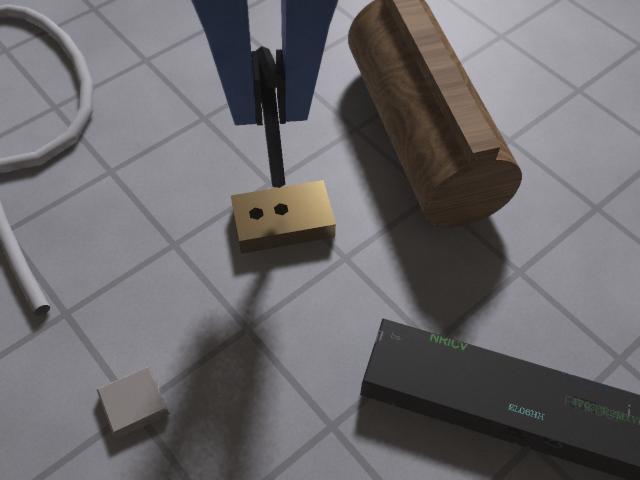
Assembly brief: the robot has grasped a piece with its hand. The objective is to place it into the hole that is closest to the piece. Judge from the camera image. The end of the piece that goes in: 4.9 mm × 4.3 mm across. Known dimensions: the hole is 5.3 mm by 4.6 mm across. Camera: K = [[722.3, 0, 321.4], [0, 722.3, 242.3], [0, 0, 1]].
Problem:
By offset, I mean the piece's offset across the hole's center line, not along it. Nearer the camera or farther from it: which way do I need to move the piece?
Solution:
Nearer the camera.

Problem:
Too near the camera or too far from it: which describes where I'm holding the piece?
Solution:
Too far from it.

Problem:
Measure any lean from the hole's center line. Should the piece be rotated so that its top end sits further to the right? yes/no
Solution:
yes

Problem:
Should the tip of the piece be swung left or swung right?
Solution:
It should be swung left.

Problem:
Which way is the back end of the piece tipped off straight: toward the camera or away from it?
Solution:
The back end is tipped away from the camera.

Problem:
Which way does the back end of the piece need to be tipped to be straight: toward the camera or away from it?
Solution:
The back end needs to be tipped toward the camera.

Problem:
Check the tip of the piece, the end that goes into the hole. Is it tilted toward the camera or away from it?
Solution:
Toward the camera
